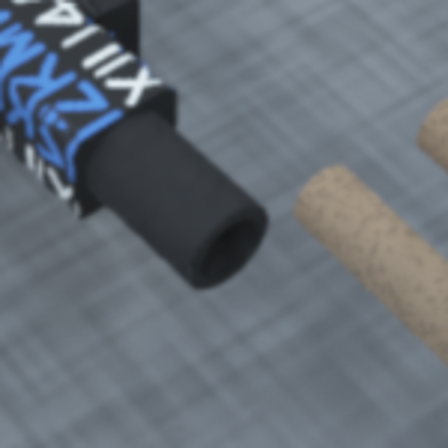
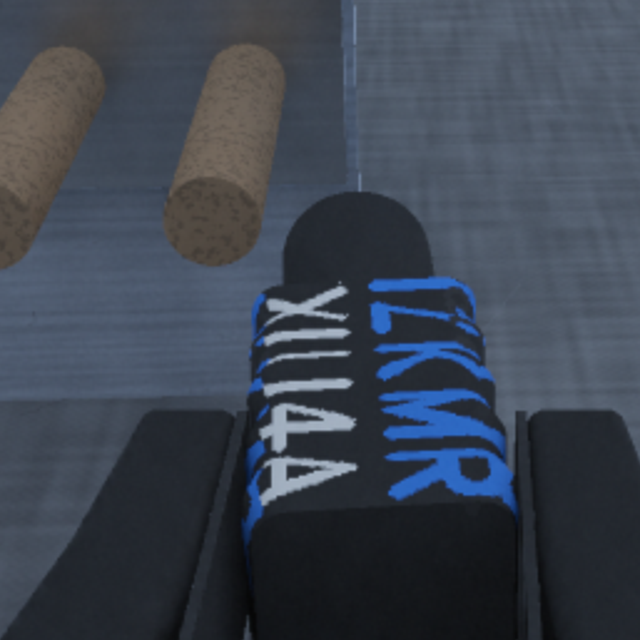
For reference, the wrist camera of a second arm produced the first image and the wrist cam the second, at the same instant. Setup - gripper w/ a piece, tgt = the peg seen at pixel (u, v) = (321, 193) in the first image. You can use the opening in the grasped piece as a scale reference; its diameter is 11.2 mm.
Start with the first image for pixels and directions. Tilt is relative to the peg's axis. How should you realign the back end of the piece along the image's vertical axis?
Tilt it up
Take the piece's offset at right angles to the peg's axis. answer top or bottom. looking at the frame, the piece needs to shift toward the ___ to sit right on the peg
top
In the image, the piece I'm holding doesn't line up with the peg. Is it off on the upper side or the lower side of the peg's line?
lower
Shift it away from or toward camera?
Away
